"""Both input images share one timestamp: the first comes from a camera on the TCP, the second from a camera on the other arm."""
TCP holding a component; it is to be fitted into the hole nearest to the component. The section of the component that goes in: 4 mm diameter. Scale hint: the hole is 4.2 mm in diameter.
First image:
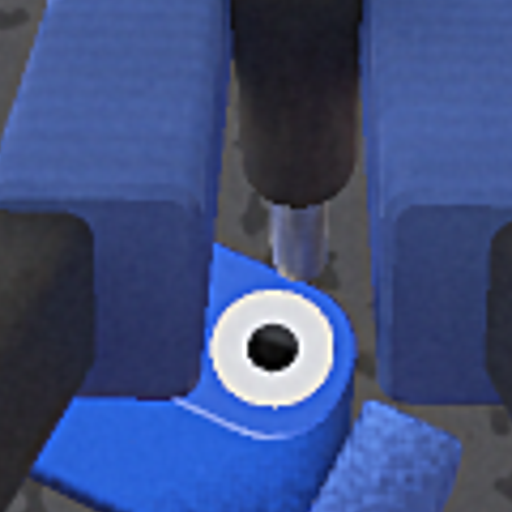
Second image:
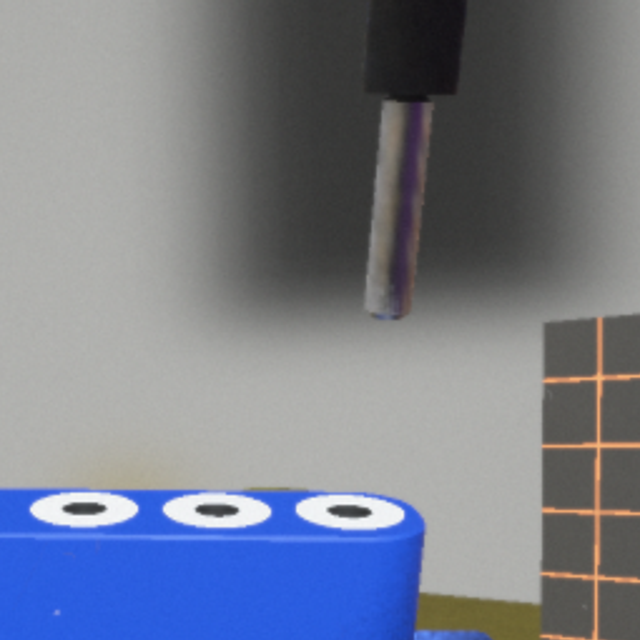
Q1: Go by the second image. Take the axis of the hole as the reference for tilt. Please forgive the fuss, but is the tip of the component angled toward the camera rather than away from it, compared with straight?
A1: No
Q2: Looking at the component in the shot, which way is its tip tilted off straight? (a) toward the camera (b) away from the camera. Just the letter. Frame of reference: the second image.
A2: b
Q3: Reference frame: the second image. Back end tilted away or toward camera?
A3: toward
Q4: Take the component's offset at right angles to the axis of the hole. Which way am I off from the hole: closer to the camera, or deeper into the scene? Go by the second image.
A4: Deeper into the scene.
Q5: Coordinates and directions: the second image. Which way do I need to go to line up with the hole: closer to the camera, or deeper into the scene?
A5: Closer to the camera.
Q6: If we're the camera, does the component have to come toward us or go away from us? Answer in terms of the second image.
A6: toward us
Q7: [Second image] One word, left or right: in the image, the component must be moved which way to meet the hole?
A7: left
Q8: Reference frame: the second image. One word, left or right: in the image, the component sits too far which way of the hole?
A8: right
